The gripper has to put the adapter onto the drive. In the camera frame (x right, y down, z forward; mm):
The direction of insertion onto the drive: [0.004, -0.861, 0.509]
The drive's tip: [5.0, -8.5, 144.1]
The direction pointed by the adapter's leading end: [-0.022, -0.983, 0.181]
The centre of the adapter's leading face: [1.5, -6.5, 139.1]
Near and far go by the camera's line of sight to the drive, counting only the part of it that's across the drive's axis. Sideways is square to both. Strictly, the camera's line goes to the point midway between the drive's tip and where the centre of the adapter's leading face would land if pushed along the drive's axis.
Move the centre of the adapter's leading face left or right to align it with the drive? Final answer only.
right
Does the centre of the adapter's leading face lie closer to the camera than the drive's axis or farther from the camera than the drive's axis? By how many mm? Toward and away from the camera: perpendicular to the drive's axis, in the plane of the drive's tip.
3 mm closer
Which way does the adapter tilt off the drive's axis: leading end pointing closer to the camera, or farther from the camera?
closer
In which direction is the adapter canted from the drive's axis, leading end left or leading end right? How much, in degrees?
1° left
